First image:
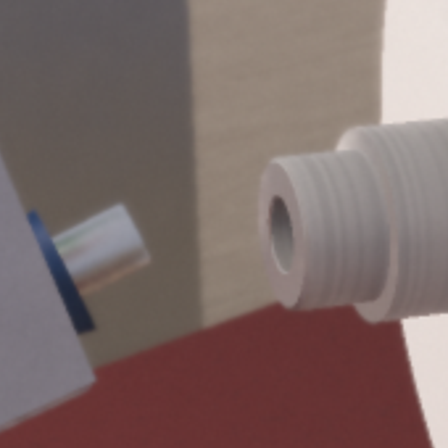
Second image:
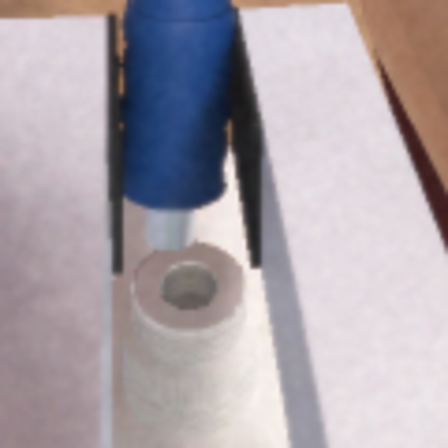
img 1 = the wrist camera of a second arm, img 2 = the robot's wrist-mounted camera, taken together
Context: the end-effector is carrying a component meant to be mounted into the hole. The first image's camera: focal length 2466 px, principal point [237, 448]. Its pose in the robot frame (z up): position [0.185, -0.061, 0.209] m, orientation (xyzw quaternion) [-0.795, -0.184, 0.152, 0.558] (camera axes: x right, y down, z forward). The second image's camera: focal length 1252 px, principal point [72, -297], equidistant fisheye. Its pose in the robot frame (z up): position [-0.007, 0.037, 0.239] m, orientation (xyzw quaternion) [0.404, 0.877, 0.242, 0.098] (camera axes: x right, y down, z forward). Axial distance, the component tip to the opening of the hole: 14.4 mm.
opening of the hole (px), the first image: [280, 234]
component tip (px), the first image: [136, 232]
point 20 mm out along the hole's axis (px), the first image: [72, 259]
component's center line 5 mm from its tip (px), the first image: [87, 258]
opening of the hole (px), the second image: [189, 285]
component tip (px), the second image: [169, 237]
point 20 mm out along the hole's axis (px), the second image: [187, 191]
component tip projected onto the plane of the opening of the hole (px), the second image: [171, 302]
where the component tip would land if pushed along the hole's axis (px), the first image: [287, 215]
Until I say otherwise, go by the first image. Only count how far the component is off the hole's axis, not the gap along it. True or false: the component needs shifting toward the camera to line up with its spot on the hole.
False
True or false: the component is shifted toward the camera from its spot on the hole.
True
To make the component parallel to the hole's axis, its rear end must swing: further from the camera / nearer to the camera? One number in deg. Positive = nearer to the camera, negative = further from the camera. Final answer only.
11
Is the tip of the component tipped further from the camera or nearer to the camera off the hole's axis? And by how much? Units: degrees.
nearer, 11 deg
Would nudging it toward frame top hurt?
Yes
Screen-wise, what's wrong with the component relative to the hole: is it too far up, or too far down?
It's too far up on the screen.
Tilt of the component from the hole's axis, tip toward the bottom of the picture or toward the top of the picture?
up
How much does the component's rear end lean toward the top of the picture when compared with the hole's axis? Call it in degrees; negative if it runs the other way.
-21
